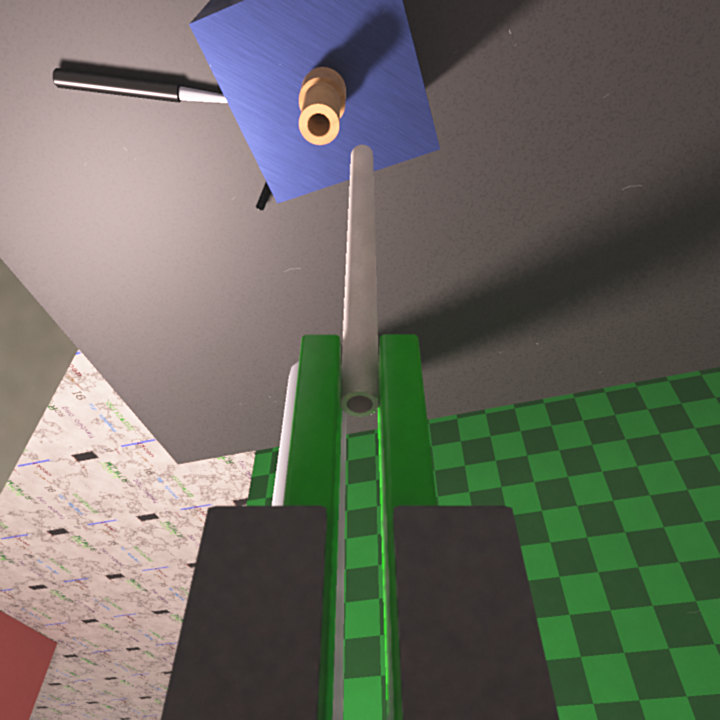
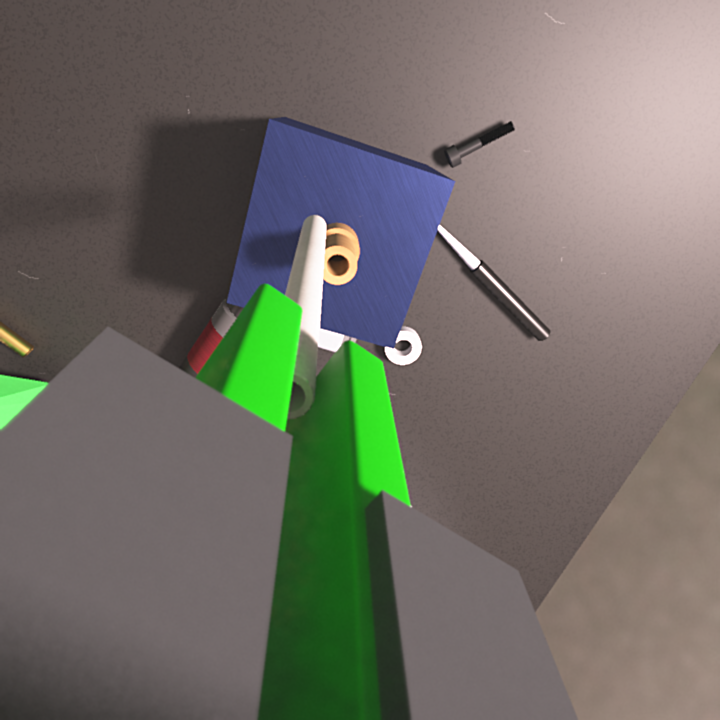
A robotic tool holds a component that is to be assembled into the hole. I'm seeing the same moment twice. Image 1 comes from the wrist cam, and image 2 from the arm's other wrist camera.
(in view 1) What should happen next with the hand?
Shift the component 17.5 mm left and 7.1 mm towards the camera. Then guide it straight in.

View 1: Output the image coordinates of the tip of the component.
(362, 155)

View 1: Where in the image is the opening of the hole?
(319, 124)

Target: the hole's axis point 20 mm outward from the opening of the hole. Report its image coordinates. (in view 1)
(316, 146)

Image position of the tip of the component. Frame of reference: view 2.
(314, 226)

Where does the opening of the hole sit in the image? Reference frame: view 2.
(337, 265)

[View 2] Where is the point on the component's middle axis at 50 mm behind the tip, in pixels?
(308, 262)

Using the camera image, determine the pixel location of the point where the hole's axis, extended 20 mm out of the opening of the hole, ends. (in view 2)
(337, 279)

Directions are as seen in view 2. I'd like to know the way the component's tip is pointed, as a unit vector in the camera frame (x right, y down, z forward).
[-0.04, -0.42, 0.91]

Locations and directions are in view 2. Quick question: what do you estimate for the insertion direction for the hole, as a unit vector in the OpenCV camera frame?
[-0.04, -0.41, 0.91]

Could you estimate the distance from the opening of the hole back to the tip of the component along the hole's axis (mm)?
8.6 mm

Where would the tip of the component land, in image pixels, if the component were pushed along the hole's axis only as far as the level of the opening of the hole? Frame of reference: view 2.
(315, 222)

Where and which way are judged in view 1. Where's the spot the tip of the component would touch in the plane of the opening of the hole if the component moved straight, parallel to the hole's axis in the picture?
(362, 146)

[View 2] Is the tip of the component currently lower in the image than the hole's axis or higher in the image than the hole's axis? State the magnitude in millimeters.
higher, 16.9 mm

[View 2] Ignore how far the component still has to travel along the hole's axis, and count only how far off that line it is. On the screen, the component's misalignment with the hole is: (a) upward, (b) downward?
(a) upward
